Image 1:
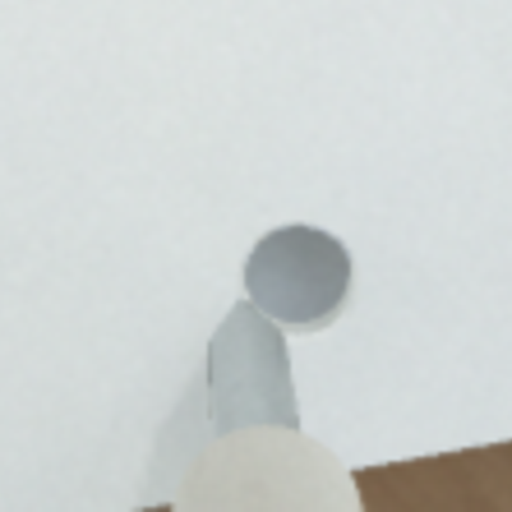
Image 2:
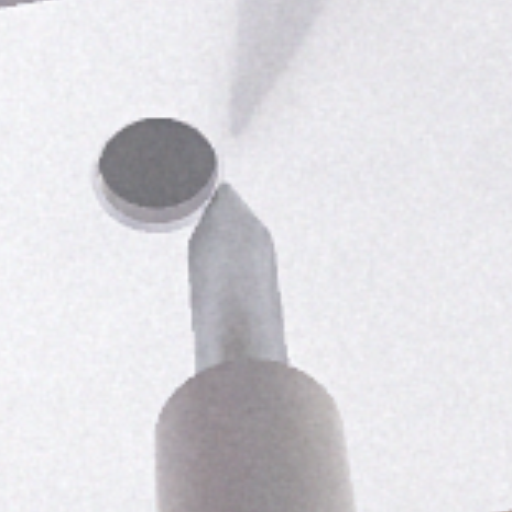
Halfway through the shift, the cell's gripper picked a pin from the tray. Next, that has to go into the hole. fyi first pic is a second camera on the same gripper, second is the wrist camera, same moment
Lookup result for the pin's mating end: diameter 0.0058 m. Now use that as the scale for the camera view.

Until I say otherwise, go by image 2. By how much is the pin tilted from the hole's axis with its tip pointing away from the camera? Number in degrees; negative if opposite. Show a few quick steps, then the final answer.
Tip at (224, 186)
30 mm back along its center line: (248, 430)
If it were straight, that would be at (248, 430)
The difference has a component of 0.0 px closer to the camera
At about 14.21 px/mm, that's 0.0 / 14.21 = 0.0 mm
Its back end leans asin(0.0 / 30) = 0° that way
=> 0
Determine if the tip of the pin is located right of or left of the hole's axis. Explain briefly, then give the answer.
Tip at (224, 186), hole at (158, 174)
Gap along the axis ≈ 2.7 mm
Pushed straight in, it lands at (222, 168)
Its miss has a component of 65.0 px right
Scale that way ≈ 14.31 px/mm
Offset = 65.0 / 14.31 = 4.5 mm
=> right
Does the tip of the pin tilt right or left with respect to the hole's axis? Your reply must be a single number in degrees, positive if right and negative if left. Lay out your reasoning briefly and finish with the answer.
Tip at (224, 186)
30 mm back along its center line: (248, 430)
If it were straight, that would be at (248, 430)
The difference has a component of 0.0 px right
At about 16.7 px/mm, that's 0.0 / 16.7 = 0.0 mm
Its back end leans asin(0.0 / 30) = 0° that way
=> 0
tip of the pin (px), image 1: (241, 303)
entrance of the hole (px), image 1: (298, 283)
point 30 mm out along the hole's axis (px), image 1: (335, 481)
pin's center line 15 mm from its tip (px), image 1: (252, 395)
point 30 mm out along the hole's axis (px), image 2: (171, 412)
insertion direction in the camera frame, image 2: [-0.04, -0.35, 0.94]
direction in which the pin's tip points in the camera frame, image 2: [-0.04, -0.35, 0.94]
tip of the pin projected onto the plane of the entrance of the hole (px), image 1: (239, 288)
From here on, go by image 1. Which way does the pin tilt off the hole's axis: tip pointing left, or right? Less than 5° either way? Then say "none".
none
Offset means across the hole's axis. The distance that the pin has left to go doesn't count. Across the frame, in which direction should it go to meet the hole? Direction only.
right
